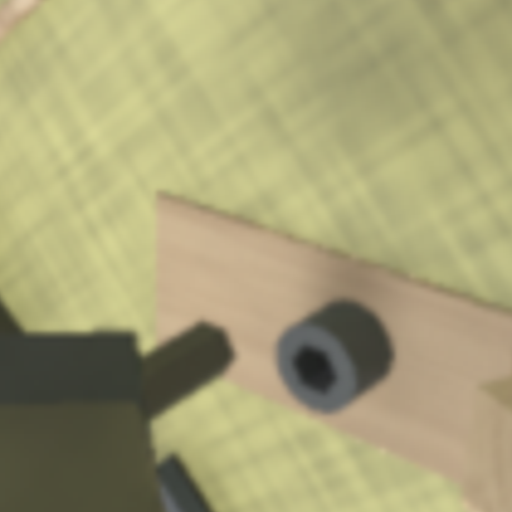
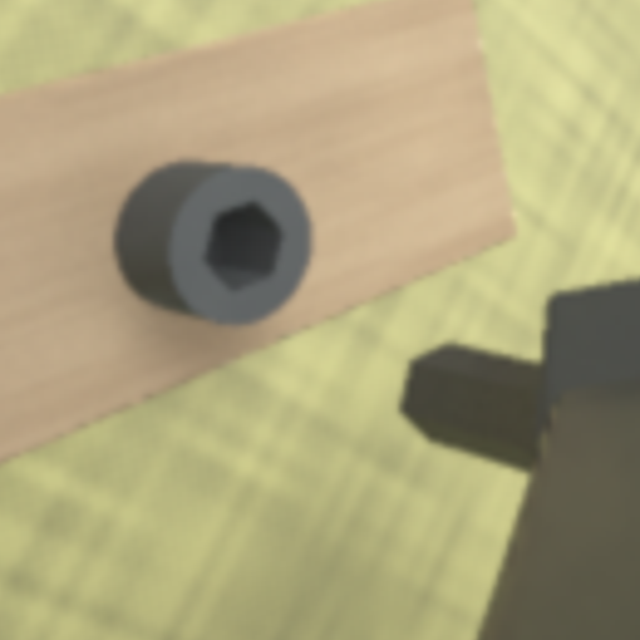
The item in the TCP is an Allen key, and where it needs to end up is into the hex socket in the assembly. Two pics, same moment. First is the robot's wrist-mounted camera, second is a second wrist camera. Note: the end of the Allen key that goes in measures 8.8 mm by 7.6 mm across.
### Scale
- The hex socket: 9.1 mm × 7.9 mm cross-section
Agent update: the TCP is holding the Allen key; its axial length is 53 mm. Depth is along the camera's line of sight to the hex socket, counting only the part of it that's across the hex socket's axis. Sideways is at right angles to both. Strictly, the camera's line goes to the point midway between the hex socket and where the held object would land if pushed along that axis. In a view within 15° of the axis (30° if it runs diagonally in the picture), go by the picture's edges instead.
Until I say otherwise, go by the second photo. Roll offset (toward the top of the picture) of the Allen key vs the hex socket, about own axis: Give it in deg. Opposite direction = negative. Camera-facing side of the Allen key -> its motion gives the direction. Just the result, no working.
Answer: -1

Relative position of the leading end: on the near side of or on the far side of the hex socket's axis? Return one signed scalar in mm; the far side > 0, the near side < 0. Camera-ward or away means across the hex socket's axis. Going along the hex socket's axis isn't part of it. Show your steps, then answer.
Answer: The second photo: leading end at (433, 389), hex socket at (244, 245)
The first photo: leading end at (215, 345), hex socket at (313, 368)
Let g be the gap along the axis, d the offset away from the second photo's camera, and s the offset downward in the second photo
s ≈ 9.0 mm
In the second photo it looks 18.6 mm out along the axis: 0.52 g + 0.86 d - 0.06 s = 18.6
In the first photo it looks 10.1 mm out along the axis: 0.69 g + 0.15 d - 0.71 s = 10.1
Solving: g = 21.9 mm, d = 9.0 mm
Final answer: 9.0

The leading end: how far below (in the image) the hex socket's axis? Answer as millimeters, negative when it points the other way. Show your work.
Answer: Leading end at (433, 389), hex socket at (244, 245)
Gap along the axis ≈ 22.0 mm
Pushed straight in, it lands at (297, 353)
Its miss has a component of 93.2 px toward the bottom of the picture
Scale that way ≈ 10.36 px/mm
Offset = 93.2 / 10.36 = 9.0 mm
Final answer: 9.0

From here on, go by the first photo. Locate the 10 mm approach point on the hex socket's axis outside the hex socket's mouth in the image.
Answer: (277, 393)

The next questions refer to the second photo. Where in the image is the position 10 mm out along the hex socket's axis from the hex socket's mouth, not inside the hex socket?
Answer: (301, 255)

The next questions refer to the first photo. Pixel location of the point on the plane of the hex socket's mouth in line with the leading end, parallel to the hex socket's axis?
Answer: (301, 294)
